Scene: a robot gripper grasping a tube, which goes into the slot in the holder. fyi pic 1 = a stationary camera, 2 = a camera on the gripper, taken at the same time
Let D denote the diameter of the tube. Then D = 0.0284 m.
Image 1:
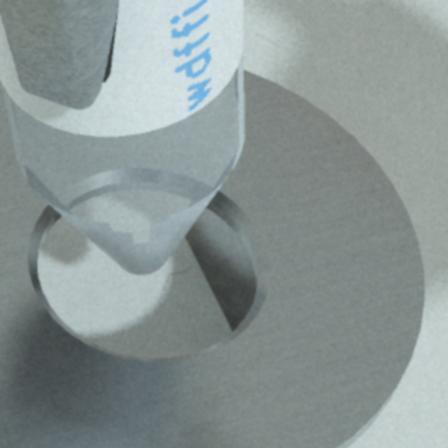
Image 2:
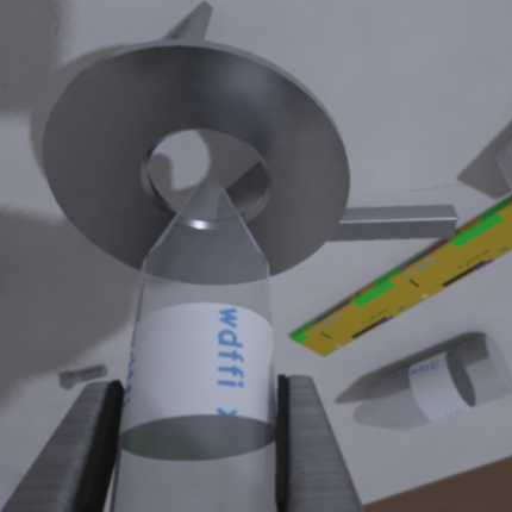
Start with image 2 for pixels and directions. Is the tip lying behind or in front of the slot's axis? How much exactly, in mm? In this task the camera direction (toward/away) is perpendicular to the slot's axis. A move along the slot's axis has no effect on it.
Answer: 0.5 mm behind

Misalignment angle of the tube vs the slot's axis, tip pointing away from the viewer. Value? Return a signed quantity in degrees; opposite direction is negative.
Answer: -7

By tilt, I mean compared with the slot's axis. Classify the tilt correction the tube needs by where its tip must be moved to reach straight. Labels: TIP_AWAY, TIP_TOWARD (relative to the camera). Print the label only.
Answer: TIP_AWAY

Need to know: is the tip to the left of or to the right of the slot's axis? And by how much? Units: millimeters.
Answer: 1.0 mm right

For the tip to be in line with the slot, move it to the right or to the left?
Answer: left

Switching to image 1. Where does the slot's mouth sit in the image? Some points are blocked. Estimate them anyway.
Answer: [147, 259]

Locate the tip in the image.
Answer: [141, 254]

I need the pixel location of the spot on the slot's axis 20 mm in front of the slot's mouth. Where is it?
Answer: [163, 169]

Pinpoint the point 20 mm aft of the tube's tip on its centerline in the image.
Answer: [131, 162]

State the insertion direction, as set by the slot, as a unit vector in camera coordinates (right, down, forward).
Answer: [0.04, 0.62, 0.79]

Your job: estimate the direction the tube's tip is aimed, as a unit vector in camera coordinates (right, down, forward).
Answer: [0.20, 0.62, 0.76]

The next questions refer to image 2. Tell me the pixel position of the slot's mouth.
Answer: [207, 183]

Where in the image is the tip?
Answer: [210, 189]

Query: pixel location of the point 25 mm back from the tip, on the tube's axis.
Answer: [207, 270]

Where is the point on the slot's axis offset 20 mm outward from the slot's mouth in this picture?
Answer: [197, 237]

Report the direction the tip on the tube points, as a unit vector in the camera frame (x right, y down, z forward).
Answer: [-0.10, -0.79, 0.61]

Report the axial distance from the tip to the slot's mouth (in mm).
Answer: 1.9

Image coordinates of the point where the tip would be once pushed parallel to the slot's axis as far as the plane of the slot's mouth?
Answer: [211, 185]

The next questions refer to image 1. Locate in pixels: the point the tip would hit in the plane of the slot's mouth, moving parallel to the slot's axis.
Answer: [140, 262]

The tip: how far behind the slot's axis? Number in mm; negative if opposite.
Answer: -0.6

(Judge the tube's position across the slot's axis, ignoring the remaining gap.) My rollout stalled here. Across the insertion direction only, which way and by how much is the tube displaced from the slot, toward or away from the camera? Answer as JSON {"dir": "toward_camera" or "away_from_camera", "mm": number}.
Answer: {"dir": "toward_camera", "mm": 0.6}
